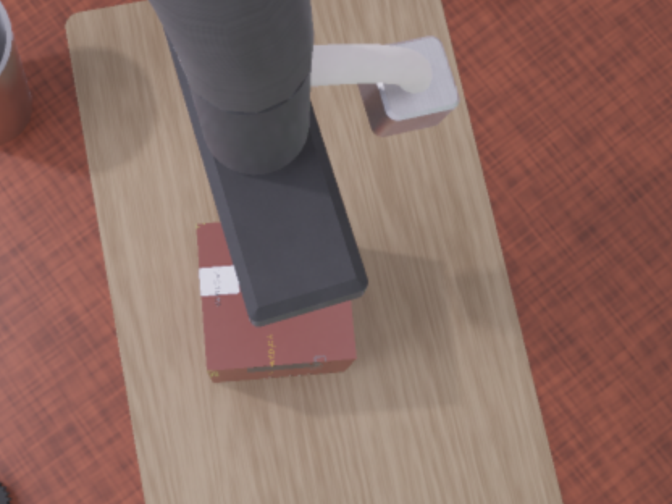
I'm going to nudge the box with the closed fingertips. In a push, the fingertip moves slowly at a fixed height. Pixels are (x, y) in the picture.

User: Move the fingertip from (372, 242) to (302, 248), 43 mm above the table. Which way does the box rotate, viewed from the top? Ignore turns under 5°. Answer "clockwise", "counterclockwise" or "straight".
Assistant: counterclockwise
